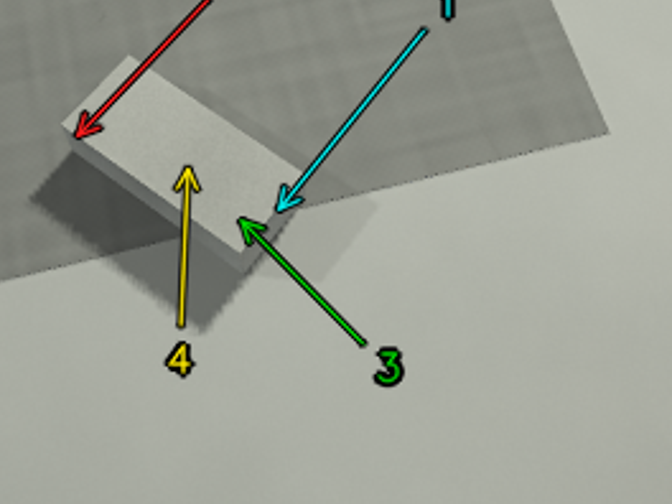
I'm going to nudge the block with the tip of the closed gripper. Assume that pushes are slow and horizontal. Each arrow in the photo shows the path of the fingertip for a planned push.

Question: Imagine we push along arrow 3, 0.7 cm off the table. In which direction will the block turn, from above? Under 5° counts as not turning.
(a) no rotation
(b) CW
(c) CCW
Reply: a
